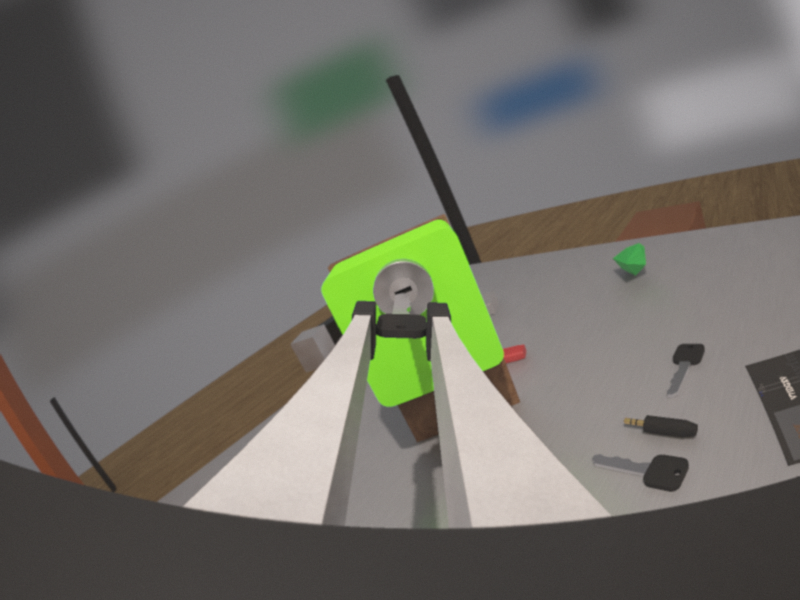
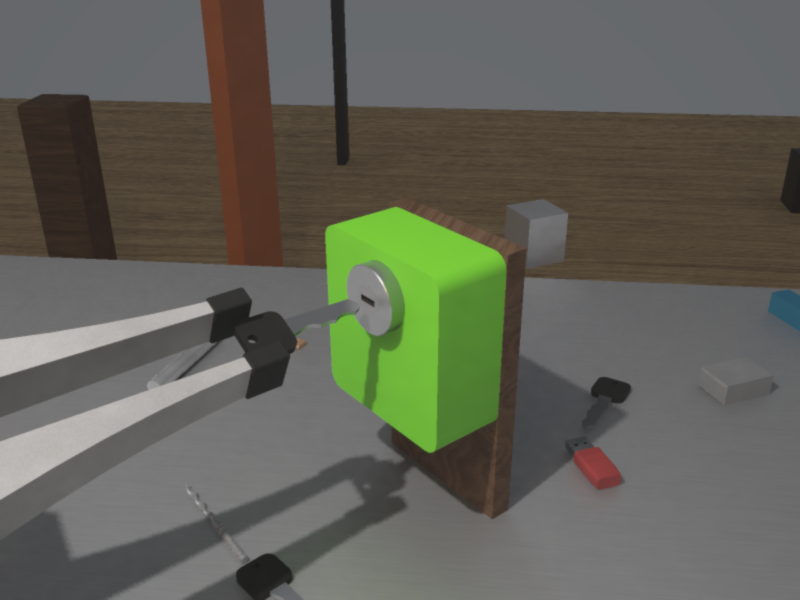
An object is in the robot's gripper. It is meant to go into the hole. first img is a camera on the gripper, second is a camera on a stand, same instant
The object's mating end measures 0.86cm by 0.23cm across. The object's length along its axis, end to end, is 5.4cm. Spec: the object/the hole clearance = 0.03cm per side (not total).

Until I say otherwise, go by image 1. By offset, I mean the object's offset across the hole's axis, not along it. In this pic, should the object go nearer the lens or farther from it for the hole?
Nearer

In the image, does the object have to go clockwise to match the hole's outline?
No.

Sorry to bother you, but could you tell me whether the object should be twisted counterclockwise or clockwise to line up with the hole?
Counterclockwise
